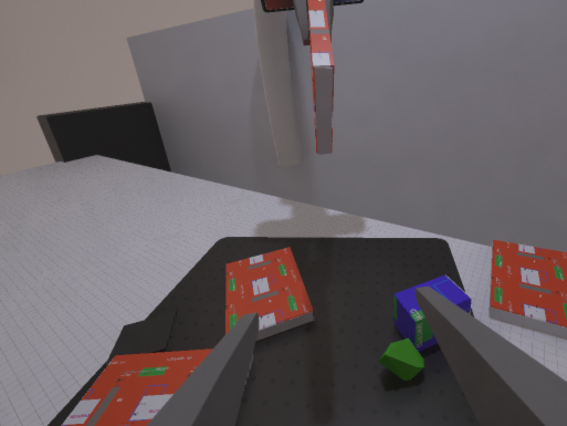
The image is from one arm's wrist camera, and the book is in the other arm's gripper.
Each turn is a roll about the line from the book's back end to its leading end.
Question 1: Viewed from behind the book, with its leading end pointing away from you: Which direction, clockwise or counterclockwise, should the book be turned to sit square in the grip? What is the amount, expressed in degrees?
6° clockwise
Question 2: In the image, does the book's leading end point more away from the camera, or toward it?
Toward
